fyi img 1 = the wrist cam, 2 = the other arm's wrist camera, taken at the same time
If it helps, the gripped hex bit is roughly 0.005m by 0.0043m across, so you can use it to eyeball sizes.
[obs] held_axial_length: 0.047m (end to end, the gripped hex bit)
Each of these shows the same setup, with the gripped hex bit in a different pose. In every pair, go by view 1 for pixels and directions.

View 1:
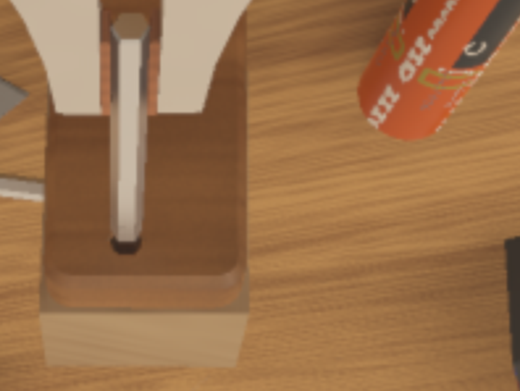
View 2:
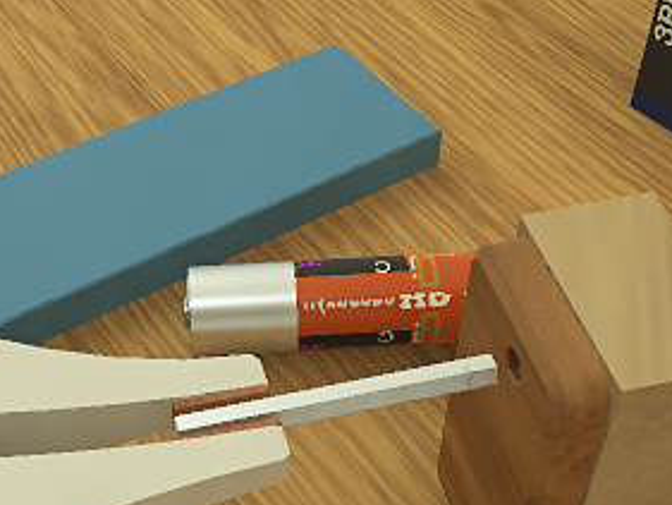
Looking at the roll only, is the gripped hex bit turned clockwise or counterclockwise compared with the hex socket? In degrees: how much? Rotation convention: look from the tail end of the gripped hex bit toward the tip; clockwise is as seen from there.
0°
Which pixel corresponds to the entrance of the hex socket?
[126, 239]

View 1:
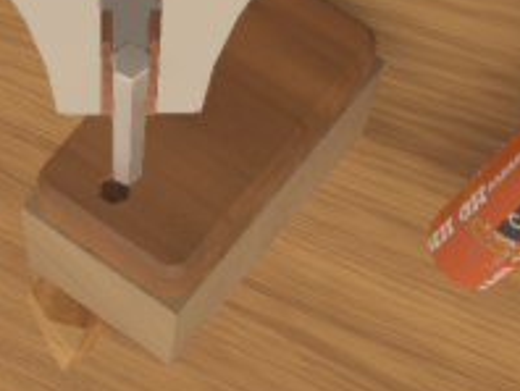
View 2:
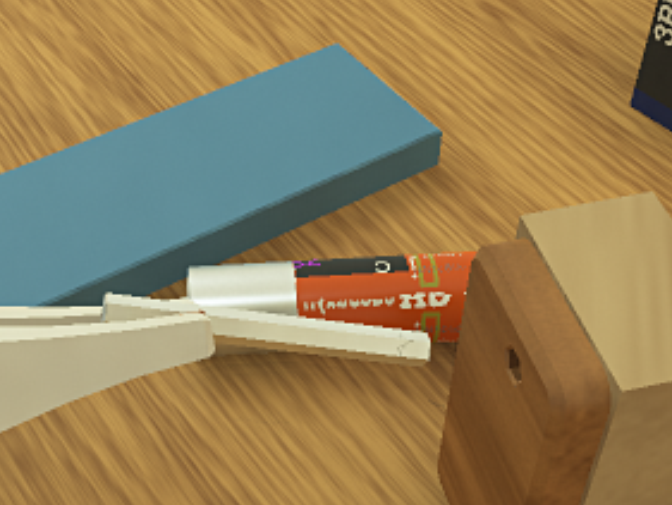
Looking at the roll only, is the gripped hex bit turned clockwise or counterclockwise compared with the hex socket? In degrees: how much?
14° counterclockwise
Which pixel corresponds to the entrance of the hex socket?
[114, 188]

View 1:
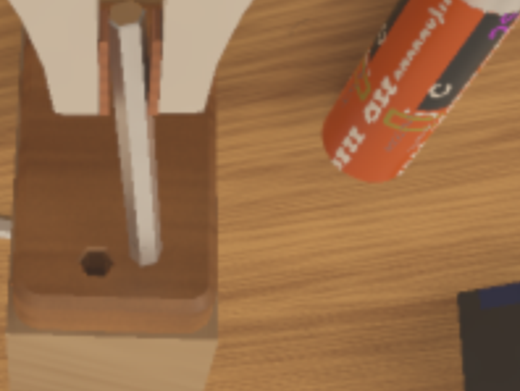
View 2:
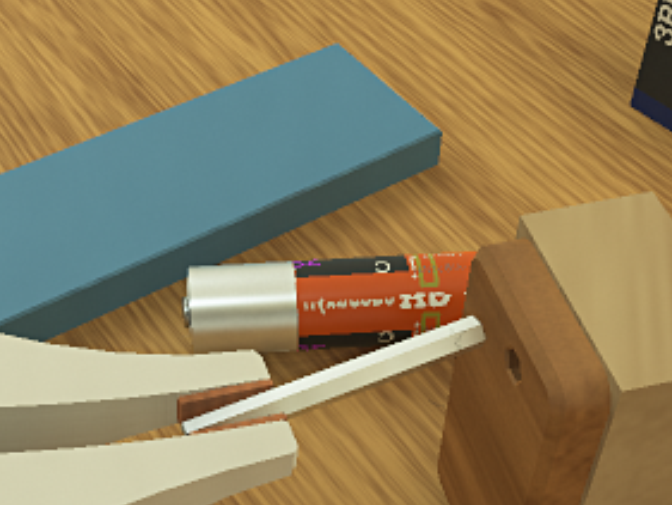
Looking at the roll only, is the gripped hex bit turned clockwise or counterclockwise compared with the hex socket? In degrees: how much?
13° counterclockwise
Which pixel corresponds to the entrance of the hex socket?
[96, 261]
